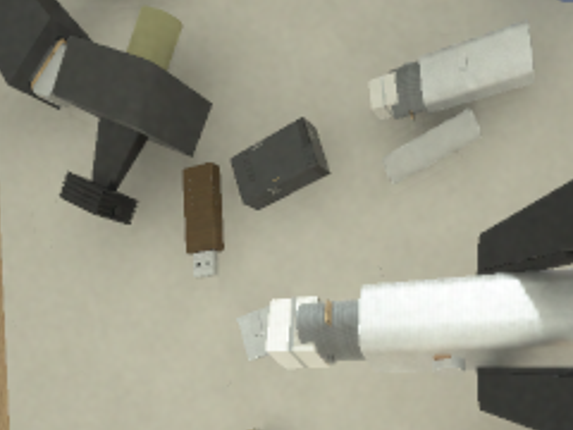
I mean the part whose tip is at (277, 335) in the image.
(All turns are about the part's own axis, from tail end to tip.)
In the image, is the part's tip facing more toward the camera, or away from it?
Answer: away

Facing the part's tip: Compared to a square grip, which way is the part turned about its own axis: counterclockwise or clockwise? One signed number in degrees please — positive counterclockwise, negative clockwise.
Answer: 18
